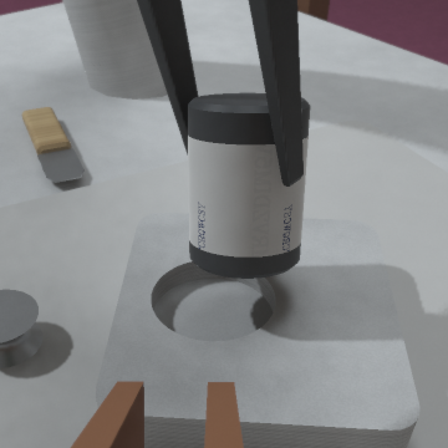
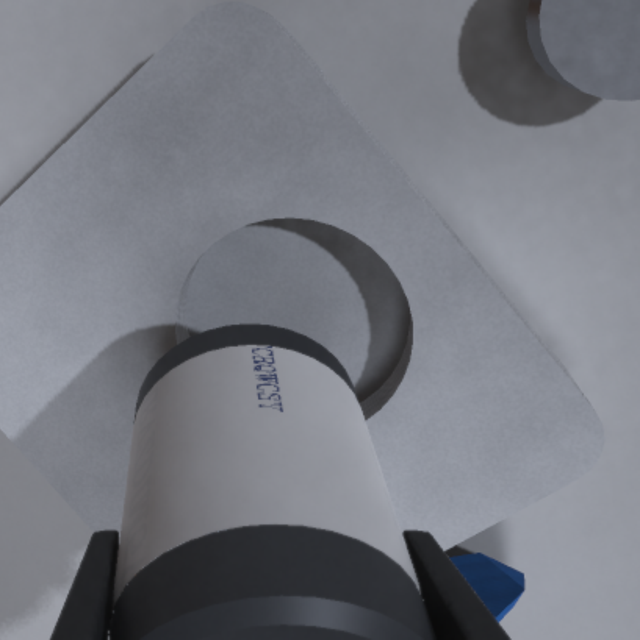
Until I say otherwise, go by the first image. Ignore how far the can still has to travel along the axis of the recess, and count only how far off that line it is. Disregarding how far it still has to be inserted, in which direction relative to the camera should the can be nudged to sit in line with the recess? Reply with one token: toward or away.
toward
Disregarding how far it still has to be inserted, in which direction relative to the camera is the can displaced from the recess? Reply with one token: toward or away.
away
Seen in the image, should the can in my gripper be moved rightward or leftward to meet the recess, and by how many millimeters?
Leftward, 11.6 mm
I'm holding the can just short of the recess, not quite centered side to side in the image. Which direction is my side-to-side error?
Rightward.
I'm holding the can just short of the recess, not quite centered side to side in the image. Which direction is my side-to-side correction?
Leftward.
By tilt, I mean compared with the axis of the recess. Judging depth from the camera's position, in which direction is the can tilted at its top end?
Away from the camera's position
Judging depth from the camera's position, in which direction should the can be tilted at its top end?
Toward the camera's position
